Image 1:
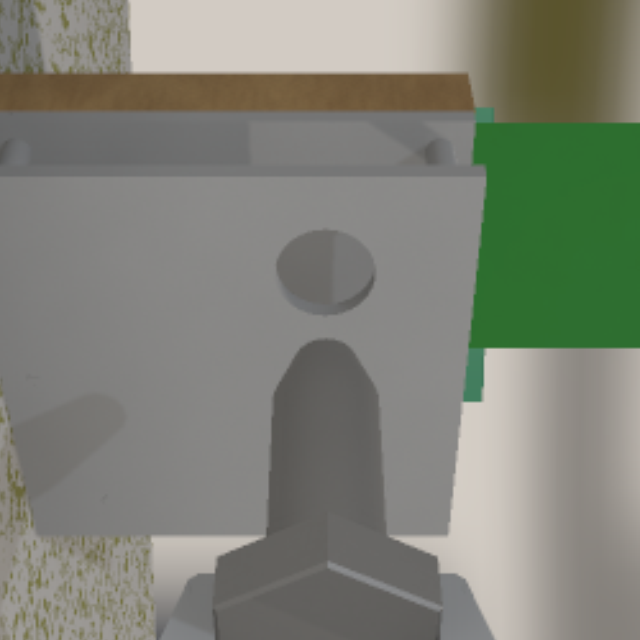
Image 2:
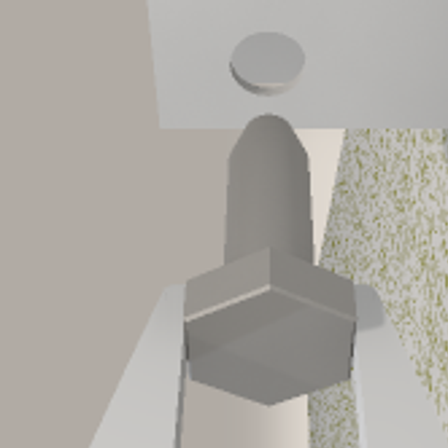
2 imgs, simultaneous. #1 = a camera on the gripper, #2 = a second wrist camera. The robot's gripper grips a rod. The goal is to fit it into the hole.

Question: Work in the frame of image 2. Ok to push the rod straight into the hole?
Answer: Yes. It's lined up and straight, so push it straight in.
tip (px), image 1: (325, 364)
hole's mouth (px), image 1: (325, 273)
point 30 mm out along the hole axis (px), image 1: (325, 388)
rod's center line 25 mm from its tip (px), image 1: (326, 479)
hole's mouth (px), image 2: (268, 64)
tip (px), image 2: (268, 134)
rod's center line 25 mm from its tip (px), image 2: (269, 221)
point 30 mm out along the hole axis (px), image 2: (268, 152)
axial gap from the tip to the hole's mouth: 24.3 mm
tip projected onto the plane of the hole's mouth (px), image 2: (268, 64)
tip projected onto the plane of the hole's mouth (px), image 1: (325, 273)
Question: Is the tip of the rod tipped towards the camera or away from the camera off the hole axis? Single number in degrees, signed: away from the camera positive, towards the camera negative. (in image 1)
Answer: 0
